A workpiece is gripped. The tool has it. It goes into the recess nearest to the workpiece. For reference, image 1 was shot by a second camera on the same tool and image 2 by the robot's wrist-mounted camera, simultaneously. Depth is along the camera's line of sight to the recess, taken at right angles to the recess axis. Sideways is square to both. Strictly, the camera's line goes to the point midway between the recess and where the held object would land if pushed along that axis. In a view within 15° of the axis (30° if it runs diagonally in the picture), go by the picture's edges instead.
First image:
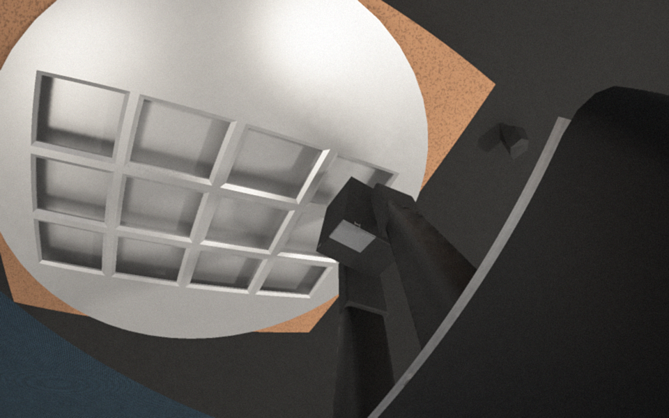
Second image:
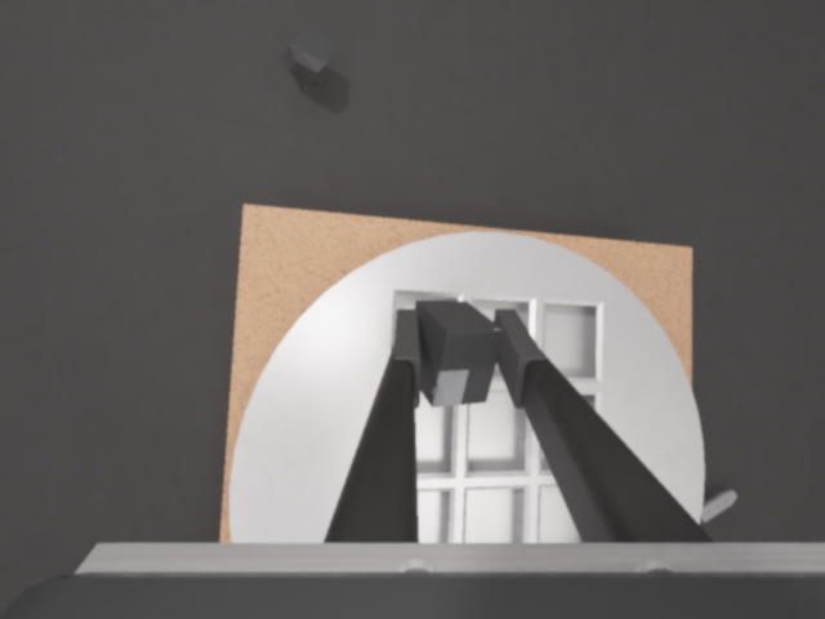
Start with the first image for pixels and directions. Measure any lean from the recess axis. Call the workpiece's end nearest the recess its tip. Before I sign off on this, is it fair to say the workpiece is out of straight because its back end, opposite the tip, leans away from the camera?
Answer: No
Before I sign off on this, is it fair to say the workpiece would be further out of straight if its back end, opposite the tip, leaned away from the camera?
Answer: No
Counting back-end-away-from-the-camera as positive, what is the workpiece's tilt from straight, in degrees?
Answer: -14 degrees
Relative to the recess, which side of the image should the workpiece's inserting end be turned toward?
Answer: Left
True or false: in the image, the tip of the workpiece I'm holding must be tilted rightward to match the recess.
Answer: False
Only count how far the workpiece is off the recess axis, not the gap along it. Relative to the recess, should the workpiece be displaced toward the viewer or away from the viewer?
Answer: Toward the viewer
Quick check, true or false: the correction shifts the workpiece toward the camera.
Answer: True
